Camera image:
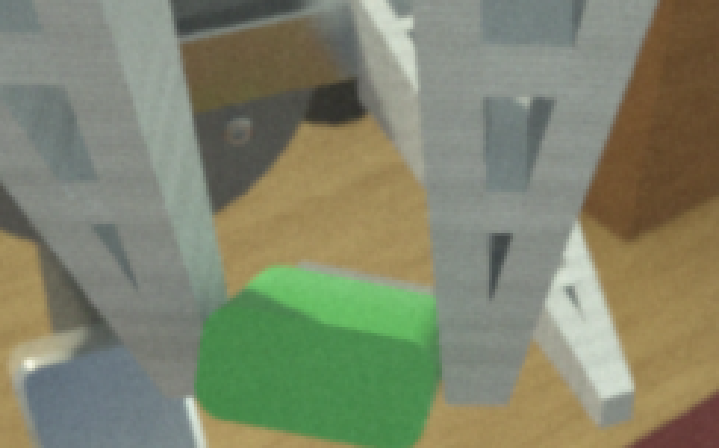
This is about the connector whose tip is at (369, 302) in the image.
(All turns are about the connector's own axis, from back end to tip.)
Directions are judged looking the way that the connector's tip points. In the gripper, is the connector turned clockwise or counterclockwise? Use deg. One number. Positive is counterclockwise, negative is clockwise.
-10
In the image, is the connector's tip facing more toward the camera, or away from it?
away
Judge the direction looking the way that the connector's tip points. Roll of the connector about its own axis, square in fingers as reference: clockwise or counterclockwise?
clockwise
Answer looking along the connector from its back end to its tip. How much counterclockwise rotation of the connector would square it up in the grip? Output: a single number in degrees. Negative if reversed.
+10
